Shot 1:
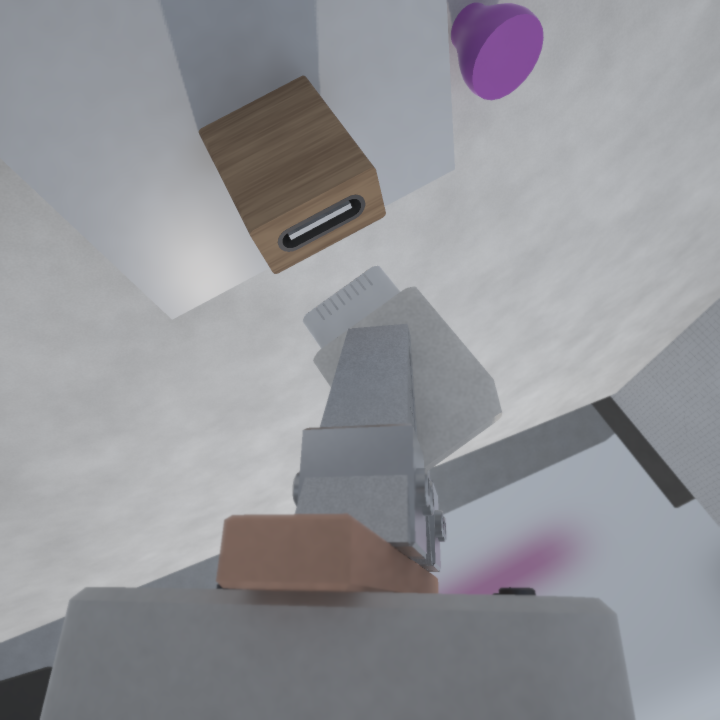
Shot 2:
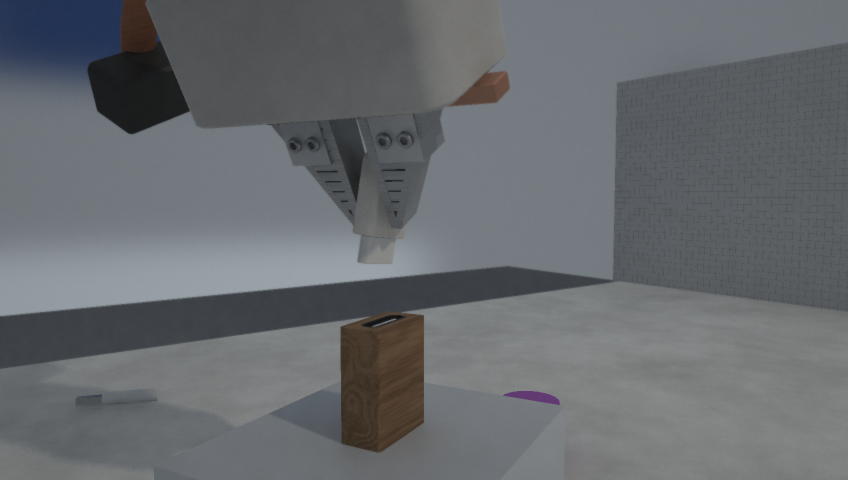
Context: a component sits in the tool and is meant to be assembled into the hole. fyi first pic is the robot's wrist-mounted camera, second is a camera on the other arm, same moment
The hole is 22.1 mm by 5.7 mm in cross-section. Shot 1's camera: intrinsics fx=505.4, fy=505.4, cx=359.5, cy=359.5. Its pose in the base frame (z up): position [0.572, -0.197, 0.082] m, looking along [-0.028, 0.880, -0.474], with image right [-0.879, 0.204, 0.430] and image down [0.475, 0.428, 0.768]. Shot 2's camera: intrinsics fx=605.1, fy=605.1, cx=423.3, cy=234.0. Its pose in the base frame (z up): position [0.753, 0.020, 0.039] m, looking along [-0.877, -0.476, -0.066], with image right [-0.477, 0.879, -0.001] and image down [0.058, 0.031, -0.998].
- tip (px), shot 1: (341, 294)
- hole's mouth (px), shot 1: (321, 223)
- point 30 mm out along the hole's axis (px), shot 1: (375, 310)
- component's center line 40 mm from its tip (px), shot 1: (448, 436)
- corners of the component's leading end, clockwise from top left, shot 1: (299, 317), (377, 261), (381, 272), (306, 326)
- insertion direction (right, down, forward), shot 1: [-0.43, -0.77, 0.47]
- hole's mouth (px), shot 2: (384, 320)
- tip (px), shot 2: (375, 263)
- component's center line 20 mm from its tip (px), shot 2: (382, 209)
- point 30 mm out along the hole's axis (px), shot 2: (383, 242)
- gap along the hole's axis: 22.5 mm
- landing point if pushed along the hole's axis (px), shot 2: (375, 323)
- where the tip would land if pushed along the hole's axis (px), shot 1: (304, 230)
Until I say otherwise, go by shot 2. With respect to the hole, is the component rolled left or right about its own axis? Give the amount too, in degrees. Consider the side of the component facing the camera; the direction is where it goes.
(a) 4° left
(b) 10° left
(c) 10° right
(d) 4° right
d
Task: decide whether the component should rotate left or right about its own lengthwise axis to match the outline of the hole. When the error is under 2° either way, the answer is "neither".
left
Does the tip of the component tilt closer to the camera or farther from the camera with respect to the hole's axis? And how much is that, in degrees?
closer, 2°
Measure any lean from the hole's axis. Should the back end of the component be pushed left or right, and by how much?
Left, 8°
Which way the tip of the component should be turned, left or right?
It should be turned to the right.
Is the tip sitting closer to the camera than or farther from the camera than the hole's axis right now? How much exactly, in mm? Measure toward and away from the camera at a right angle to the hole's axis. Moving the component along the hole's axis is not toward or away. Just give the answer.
closer, 3.6 mm
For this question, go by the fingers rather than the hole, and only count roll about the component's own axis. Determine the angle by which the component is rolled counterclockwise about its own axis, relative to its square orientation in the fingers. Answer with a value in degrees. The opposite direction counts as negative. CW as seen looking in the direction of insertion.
4
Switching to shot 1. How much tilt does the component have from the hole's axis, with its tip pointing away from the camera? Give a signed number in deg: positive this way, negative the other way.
-7
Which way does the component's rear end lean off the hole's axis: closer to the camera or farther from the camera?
farther
